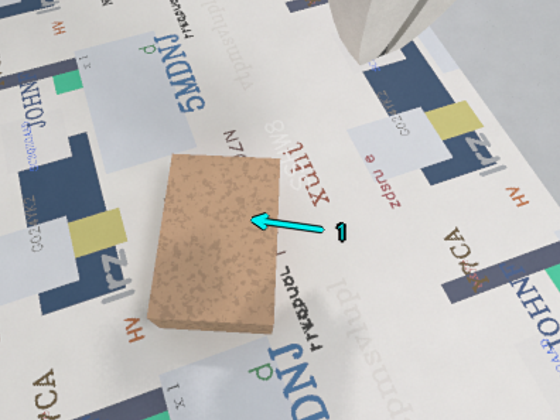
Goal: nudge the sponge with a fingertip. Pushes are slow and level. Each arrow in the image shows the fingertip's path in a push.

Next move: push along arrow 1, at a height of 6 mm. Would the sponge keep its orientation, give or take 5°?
No
